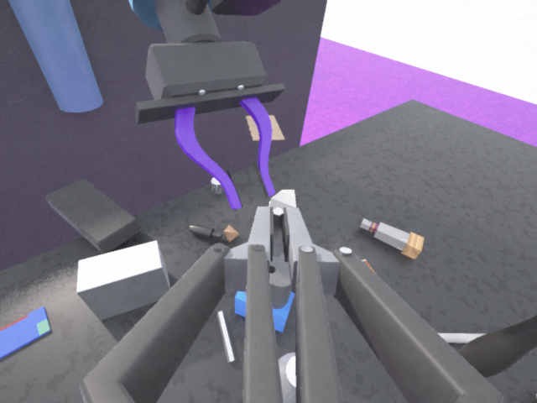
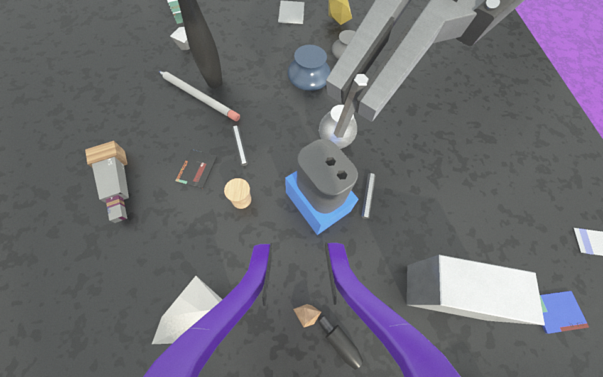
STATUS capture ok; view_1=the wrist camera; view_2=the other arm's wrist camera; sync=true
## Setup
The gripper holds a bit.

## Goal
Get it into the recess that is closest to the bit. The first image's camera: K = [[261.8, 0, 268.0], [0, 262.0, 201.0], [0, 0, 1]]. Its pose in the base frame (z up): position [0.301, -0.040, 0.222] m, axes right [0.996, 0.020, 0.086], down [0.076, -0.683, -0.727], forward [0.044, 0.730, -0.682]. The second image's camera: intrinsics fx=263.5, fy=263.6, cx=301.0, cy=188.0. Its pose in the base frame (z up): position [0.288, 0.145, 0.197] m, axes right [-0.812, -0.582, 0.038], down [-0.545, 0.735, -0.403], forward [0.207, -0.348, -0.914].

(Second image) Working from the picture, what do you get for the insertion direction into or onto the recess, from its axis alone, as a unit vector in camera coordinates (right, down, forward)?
[-0.04, 0.40, 0.91]
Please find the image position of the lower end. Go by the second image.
(339, 133)
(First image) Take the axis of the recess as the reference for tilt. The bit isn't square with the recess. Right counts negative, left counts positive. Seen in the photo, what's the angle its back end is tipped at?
5°
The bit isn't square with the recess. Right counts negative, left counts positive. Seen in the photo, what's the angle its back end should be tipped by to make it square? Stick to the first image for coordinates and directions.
-5°
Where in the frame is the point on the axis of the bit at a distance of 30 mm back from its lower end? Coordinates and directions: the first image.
(277, 222)
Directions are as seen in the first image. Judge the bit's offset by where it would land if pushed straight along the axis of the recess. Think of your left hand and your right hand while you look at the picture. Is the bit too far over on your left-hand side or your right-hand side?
It's too far over on the right-hand side.
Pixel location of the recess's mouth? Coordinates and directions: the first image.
(271, 269)
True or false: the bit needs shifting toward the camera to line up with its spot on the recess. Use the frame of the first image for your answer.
False
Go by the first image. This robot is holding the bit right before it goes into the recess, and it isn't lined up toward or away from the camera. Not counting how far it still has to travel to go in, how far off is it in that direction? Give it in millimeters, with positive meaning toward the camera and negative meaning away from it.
+3 mm
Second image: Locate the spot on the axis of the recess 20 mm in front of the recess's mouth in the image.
(335, 143)
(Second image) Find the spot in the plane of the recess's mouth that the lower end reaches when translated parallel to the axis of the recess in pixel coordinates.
(332, 156)
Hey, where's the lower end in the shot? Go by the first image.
(276, 254)
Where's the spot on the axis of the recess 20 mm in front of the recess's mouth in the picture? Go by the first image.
(274, 253)
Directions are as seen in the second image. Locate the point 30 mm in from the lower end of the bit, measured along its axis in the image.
(354, 95)
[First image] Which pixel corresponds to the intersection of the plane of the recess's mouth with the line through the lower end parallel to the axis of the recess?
(272, 273)
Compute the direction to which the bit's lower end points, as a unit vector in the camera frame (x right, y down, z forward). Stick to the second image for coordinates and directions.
[-0.09, 0.35, 0.93]
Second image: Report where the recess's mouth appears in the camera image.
(330, 161)
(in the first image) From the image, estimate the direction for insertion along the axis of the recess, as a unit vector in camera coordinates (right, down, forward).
[-0.09, 0.73, 0.68]
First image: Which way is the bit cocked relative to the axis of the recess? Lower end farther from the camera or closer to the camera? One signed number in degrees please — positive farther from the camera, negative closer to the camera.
0
